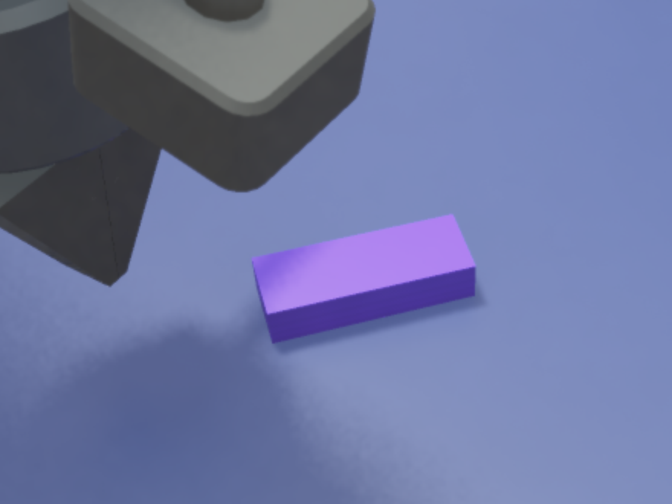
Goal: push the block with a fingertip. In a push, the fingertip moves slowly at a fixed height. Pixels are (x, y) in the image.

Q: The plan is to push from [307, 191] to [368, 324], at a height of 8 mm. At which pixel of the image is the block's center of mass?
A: [364, 277]

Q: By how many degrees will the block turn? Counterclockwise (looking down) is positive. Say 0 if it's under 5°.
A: 49
